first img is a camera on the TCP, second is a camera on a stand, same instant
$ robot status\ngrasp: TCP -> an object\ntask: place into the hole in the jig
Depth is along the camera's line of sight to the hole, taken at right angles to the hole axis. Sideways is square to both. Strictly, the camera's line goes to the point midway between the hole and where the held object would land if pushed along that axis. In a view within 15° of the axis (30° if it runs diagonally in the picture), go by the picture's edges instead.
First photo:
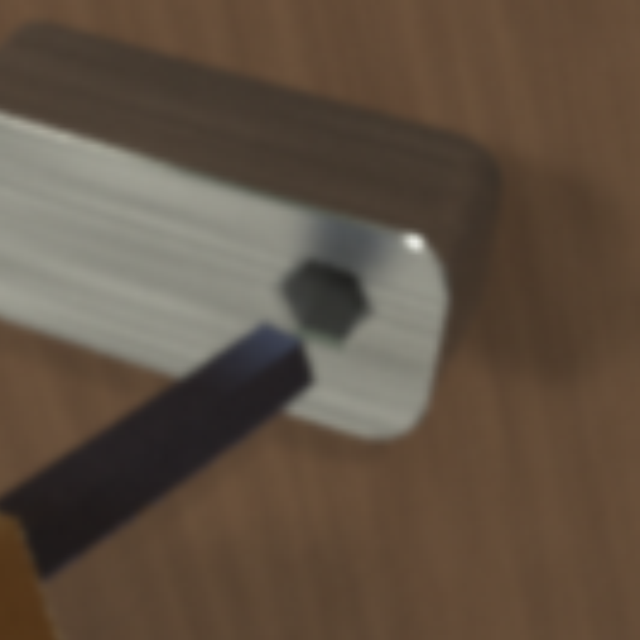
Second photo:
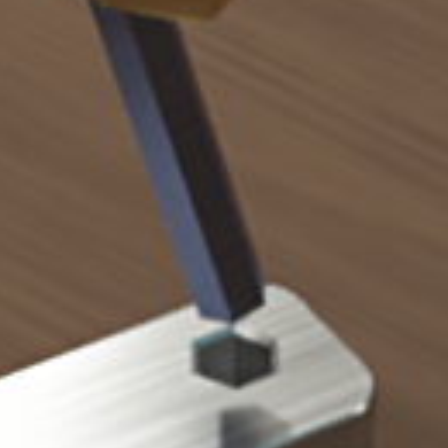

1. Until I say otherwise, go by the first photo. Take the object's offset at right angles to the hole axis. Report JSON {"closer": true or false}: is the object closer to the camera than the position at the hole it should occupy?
{"closer": false}

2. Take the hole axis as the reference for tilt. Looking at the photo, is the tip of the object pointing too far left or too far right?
It's pointing too far right.

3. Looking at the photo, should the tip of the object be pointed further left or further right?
It should be pointed further left.
